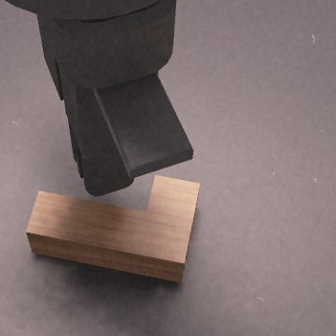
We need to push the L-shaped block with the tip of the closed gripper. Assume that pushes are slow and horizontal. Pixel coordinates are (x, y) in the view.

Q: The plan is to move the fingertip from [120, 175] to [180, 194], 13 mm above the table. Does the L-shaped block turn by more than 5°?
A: Yes.
